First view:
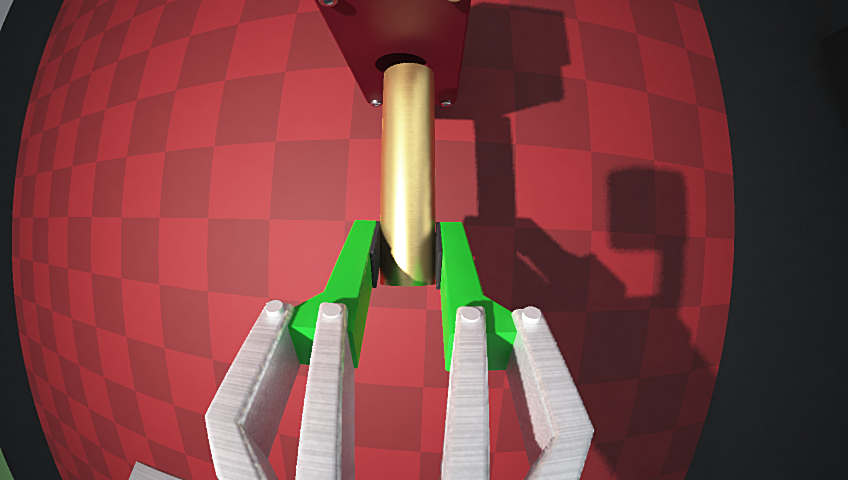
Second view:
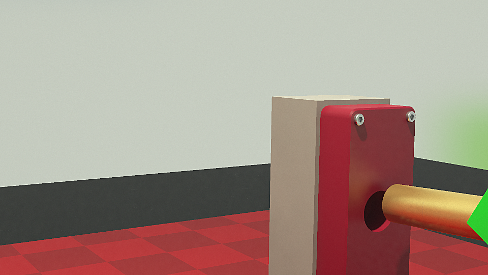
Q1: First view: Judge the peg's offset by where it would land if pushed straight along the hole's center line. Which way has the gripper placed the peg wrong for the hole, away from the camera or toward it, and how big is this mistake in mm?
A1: Toward the camera, 5.7 mm.
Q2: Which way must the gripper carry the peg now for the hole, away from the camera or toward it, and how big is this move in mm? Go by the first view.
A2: Away from the camera, 5.7 mm.
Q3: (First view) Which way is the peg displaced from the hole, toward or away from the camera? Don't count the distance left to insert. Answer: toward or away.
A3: toward
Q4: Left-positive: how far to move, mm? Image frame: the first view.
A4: 3.3 mm
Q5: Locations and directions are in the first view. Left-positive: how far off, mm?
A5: -3.3 mm
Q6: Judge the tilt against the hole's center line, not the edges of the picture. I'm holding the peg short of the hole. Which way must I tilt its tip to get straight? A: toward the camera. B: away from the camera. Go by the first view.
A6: A
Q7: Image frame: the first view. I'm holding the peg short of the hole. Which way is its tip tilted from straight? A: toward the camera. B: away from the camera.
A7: B
